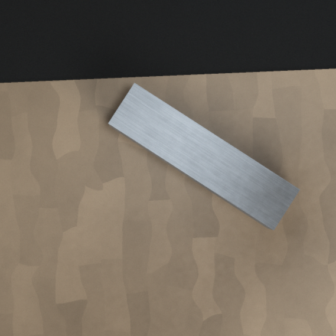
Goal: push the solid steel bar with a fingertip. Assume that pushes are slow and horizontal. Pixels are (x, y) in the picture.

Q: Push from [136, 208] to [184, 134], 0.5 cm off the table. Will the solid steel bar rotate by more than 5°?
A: Yes.
